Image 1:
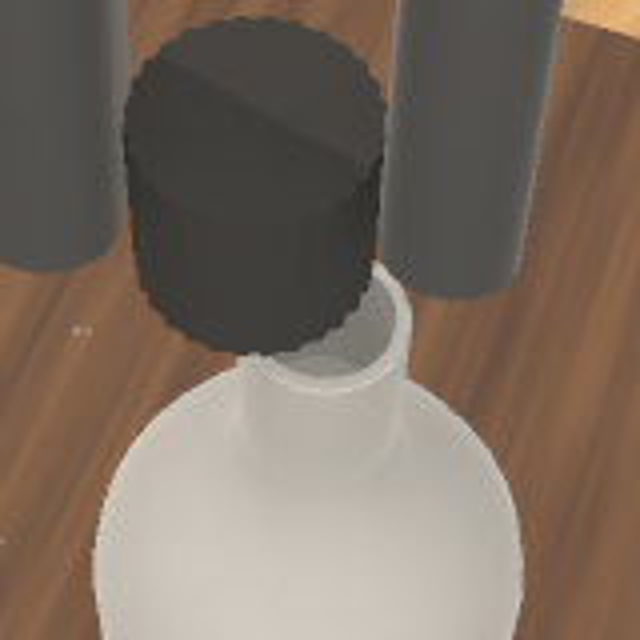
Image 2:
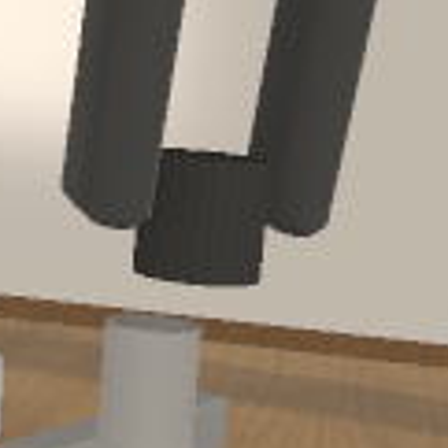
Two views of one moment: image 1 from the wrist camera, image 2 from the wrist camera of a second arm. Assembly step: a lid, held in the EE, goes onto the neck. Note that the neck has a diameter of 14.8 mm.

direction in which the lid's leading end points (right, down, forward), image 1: [-0.03, 0.56, 0.83]
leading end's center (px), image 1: (254, 253)
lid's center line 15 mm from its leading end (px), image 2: (205, 176)
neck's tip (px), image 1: (325, 316)

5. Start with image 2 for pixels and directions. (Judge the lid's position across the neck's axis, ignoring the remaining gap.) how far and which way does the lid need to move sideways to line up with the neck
5.9 mm left

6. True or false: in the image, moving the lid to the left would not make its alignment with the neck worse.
True
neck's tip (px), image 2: (153, 322)

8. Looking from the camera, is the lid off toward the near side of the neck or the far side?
Far side

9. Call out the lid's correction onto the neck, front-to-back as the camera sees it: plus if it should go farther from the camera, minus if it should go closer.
-1.8 mm
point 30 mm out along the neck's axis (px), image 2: (170, 122)
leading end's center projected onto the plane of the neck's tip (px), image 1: (254, 302)
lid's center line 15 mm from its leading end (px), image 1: (255, 142)
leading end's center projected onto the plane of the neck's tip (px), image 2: (191, 324)
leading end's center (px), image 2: (196, 275)
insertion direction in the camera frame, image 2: [-0.10, 0.95, 0.30]
